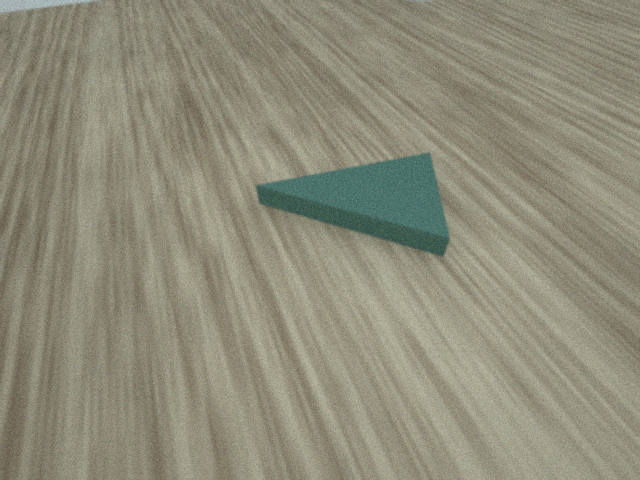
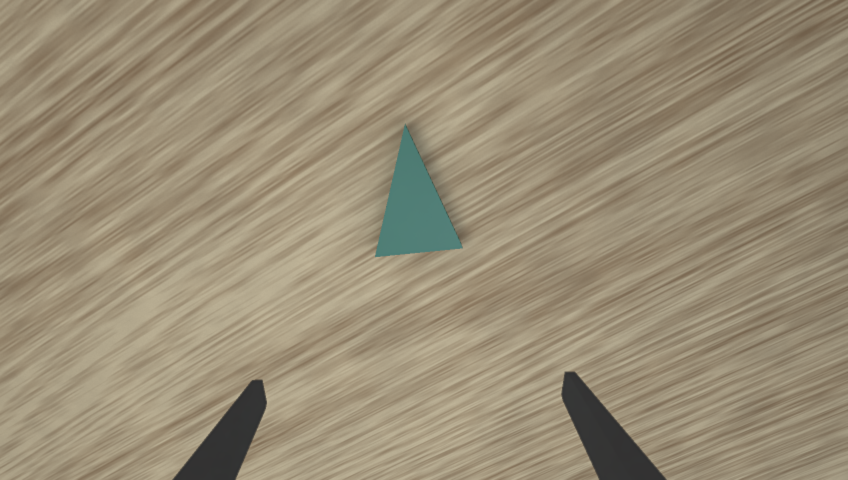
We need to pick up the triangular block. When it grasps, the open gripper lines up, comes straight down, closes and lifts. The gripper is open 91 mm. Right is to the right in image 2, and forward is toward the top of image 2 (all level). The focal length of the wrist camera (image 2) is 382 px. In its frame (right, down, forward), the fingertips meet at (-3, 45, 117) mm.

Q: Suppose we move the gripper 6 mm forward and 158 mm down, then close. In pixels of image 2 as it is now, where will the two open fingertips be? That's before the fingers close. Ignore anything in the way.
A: (345, 215) and (478, 213)

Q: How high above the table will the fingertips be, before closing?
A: 14 mm

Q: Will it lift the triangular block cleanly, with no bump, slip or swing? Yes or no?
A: No

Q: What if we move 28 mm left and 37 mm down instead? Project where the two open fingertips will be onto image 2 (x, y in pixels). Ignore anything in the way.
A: (224, 324) and (457, 318)

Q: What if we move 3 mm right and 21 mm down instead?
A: (294, 348) and (550, 341)
